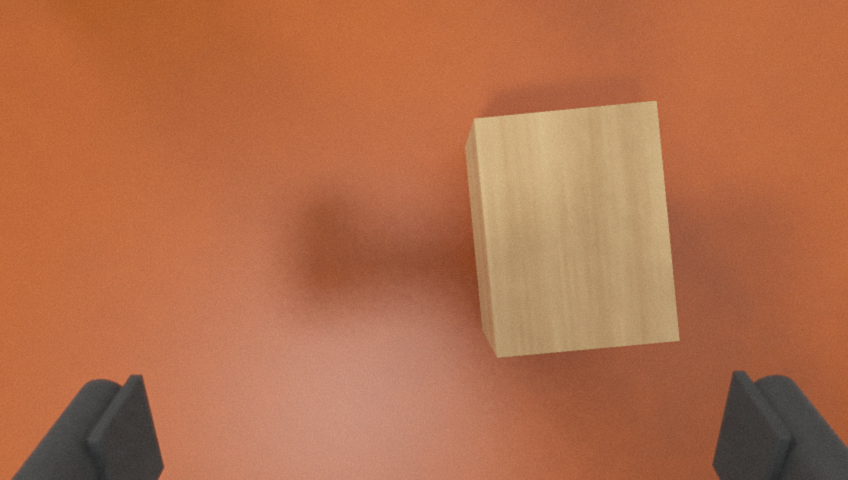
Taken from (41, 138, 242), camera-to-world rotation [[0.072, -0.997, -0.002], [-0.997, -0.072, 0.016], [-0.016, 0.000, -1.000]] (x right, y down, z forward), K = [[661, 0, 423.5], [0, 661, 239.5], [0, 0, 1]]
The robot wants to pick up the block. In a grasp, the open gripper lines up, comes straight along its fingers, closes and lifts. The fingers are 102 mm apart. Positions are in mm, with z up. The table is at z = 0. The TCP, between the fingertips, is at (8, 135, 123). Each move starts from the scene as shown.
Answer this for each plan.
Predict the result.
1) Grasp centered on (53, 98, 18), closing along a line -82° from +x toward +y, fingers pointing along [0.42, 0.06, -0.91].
It's held firmly, and lifts cleanly.
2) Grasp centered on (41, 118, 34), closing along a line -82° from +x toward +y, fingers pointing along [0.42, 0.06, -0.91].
It's held firmly, and lifts cleanly.
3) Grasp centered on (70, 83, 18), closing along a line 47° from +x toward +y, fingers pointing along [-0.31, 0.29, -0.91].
It slips out as the fingers close.
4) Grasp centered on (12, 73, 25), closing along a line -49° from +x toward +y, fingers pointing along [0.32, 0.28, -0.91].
It slips out as the fingers close.
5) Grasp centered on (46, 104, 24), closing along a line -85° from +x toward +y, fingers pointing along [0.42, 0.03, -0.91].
It's held firmly, and lifts cleanly.
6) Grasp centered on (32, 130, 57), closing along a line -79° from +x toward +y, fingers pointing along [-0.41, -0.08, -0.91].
A finger hits the block on the way in.
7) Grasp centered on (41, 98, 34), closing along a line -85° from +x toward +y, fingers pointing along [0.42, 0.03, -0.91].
It's held firmly, and lifts cleanly.
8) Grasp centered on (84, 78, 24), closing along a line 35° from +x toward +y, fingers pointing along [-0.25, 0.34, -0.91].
A finger catches its edge, and pushes it aside.
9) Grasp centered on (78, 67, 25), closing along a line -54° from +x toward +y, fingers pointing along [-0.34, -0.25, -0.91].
A finger hits the block on the way in.
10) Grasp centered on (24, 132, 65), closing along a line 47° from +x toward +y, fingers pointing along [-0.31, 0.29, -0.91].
The fingers miss it, and close on air.
